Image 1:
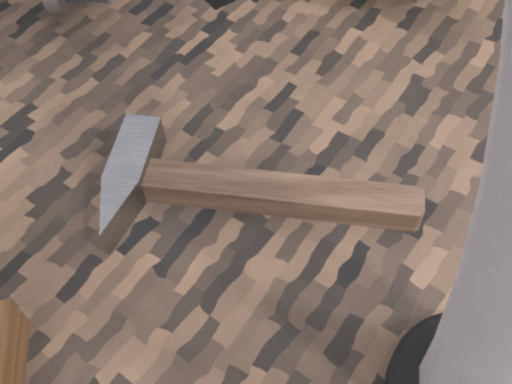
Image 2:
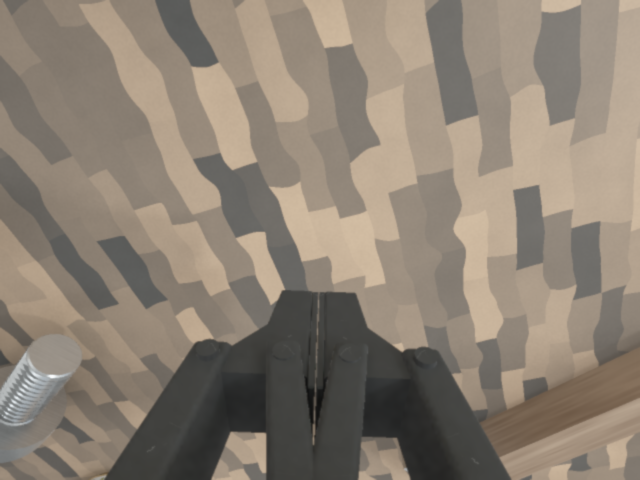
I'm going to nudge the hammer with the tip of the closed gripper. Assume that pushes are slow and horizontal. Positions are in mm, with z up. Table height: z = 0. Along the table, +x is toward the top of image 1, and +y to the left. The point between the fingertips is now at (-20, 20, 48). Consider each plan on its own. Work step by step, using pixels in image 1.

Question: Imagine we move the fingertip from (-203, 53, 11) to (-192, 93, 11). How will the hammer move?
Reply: Center of mass: (146, 173)
Path: (164, 225) to (105, 212)
Looking along the push, its line passes 36 mm left of the center of mass.
Pushing on the left turns it clockwise.
Answer: It slides, and turns clockwise by about 35° (seen from above).

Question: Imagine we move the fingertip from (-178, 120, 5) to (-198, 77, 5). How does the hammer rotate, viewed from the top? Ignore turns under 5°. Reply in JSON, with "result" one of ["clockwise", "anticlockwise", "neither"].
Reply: Center of mass: (146, 173)
Path: (73, 199) to (131, 223)
Looking along the push, its line passes 36 mm right of the center of mass.
Pushing on the right turns it counterclockwise.
Answer: {"result": "anticlockwise"}
